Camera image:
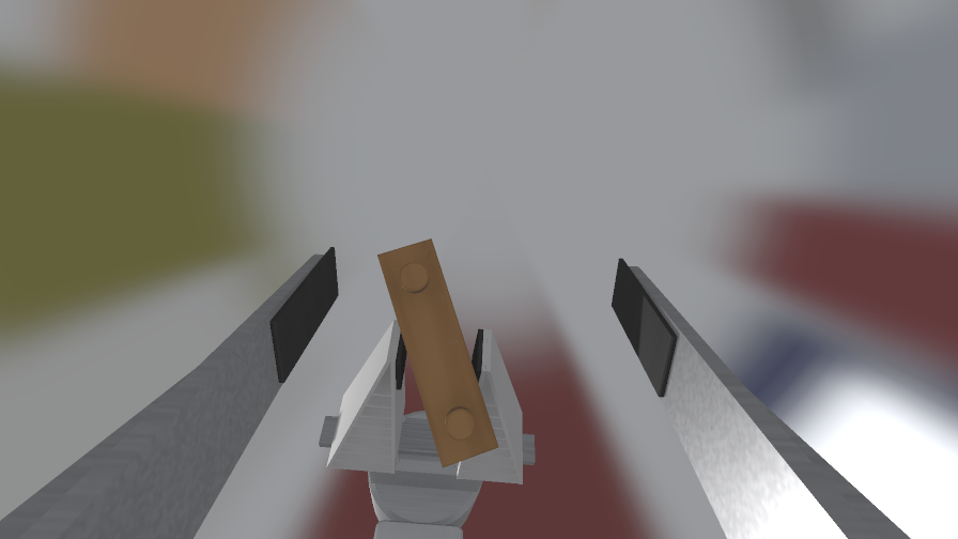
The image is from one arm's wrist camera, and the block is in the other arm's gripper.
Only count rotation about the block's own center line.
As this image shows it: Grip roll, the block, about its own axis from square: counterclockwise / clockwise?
Counterclockwise
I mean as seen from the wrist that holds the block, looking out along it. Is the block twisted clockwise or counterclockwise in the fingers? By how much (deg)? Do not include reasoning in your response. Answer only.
24° clockwise
